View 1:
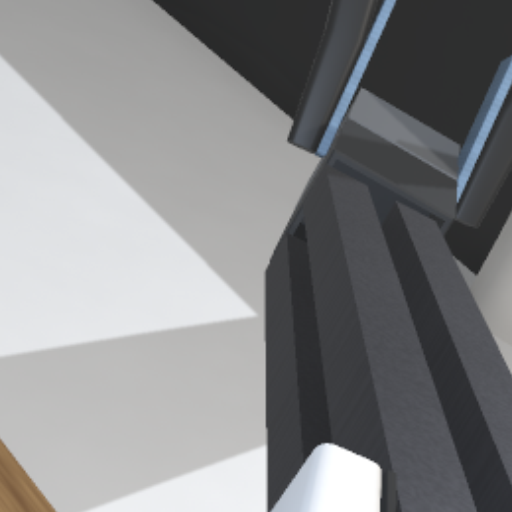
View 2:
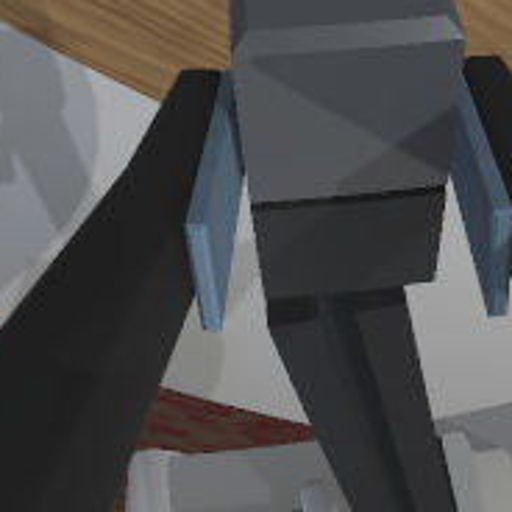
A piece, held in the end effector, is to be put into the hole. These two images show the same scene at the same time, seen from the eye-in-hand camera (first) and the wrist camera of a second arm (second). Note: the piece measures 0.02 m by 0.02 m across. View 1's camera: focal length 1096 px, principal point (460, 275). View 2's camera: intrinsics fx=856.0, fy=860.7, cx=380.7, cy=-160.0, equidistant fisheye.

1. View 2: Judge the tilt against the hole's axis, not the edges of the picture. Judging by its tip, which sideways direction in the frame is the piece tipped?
Left
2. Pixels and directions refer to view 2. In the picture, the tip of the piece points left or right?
left
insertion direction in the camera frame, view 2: [0.02, -0.87, -0.50]
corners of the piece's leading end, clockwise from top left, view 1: (325, 163), (435, 221), (374, 324), (264, 271)
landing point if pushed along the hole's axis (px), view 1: (355, 229)
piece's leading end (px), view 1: (350, 246)
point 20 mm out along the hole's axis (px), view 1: (348, 286)
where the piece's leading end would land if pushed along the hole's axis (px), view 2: (328, 233)
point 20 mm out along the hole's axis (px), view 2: (341, 294)
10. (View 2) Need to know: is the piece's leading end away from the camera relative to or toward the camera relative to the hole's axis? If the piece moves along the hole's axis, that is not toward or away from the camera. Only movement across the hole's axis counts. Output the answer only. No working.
toward
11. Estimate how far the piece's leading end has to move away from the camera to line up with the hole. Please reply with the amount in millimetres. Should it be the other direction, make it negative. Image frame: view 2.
1
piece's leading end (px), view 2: (329, 263)
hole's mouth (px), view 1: (361, 240)
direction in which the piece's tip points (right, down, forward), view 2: [-0.14, -0.90, -0.41]
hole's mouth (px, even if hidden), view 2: (339, 225)
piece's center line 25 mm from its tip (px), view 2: (356, 349)
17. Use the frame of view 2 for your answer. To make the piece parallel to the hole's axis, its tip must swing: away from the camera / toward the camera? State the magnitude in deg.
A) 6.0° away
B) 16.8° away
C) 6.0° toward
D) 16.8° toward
C
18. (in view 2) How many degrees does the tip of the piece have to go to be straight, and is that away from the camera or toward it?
6.0°, toward the camera
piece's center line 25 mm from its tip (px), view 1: (364, 304)
